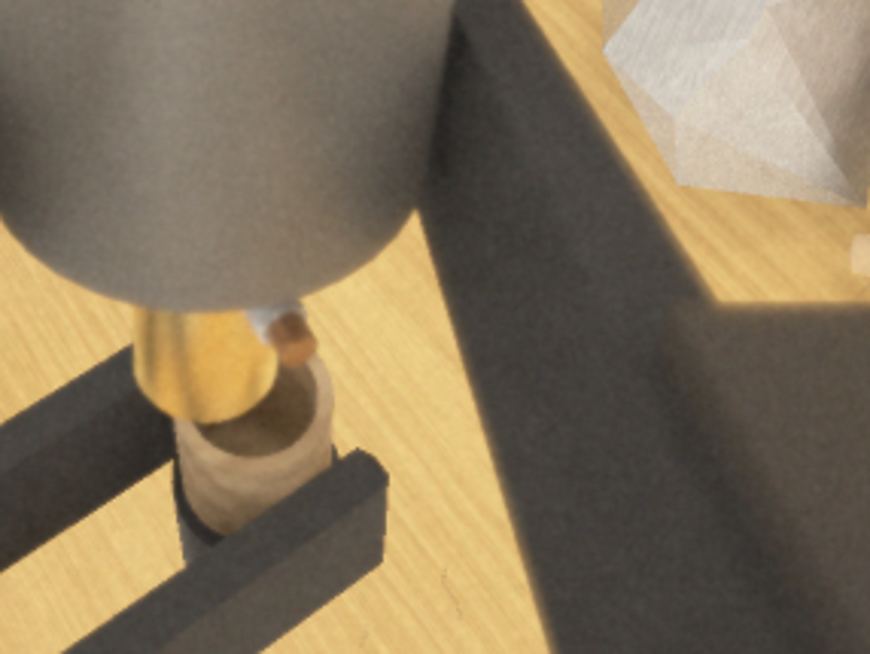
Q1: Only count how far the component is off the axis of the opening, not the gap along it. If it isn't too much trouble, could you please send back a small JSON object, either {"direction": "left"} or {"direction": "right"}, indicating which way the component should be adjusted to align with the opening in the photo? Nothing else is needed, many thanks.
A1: {"direction": "right"}
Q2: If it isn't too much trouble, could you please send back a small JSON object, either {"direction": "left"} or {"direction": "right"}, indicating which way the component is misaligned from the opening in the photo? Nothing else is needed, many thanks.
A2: {"direction": "left"}
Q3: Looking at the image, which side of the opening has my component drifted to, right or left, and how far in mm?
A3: Left, 5 mm
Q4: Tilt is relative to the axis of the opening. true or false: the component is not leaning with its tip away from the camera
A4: true
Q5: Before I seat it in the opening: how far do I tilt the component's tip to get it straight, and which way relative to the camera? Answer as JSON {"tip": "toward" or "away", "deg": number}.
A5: {"tip": "away", "deg": 8}
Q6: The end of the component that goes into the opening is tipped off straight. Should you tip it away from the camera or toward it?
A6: away
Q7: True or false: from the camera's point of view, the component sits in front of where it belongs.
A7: True
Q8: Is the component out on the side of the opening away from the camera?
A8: No
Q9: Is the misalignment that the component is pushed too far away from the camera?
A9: No
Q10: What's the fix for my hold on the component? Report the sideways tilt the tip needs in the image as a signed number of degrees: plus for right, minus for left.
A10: 3°
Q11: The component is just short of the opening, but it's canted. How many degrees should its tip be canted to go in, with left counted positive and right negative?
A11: -3°
